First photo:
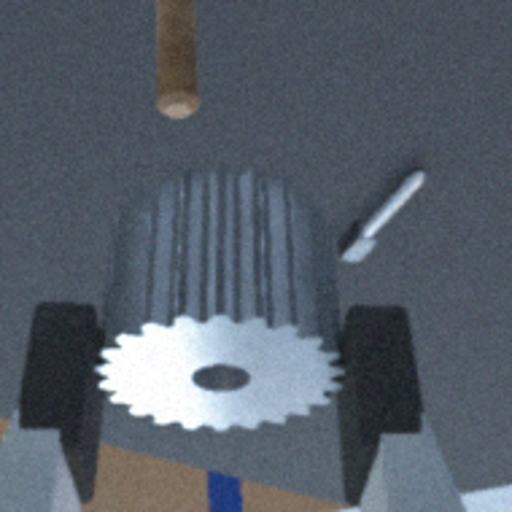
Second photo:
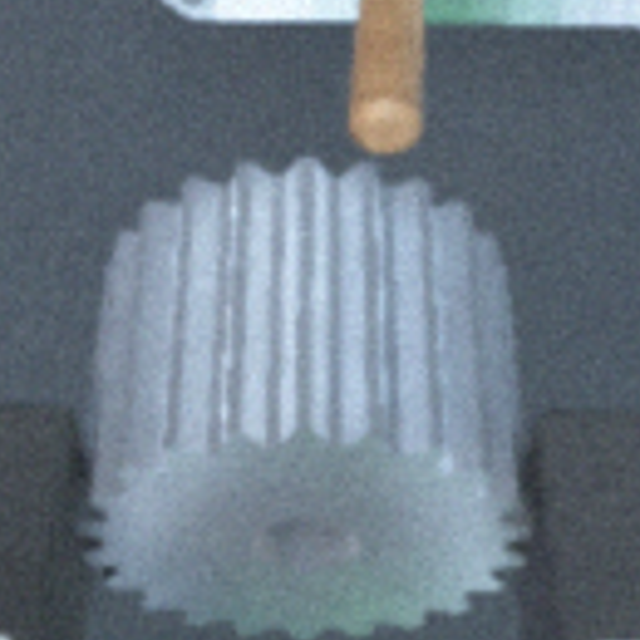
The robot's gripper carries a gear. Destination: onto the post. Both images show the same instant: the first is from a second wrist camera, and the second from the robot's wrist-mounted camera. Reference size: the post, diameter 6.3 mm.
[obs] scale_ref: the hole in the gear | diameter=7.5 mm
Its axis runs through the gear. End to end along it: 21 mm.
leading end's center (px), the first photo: (221, 236)
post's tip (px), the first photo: (178, 111)
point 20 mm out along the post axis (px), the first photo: (181, 228)
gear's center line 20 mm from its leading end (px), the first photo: (220, 369)
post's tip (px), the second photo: (384, 136)
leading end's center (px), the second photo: (306, 285)
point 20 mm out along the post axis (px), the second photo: (376, 308)
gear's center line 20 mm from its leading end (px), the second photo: (304, 529)
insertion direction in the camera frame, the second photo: [0.07, -0.63, 0.77]
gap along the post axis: 20 mm
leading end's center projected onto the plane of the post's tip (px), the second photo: (322, 113)
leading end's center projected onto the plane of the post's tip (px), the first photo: (214, 118)
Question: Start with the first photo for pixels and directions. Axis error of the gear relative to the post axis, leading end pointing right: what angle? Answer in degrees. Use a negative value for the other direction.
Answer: 3.5
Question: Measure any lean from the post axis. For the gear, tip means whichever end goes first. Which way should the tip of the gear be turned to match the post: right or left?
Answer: Left
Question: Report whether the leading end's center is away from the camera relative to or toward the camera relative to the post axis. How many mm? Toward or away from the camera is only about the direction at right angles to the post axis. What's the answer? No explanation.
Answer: away, 2 mm
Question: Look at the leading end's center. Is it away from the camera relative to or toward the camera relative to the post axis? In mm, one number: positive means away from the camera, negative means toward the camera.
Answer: 2
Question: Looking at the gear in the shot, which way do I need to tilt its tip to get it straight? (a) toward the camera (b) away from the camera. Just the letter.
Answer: a
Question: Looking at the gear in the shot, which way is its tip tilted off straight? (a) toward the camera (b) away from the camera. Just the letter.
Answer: b
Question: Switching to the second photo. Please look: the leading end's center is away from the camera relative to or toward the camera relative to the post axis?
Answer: toward
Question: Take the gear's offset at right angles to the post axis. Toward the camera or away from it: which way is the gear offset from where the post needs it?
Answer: Toward
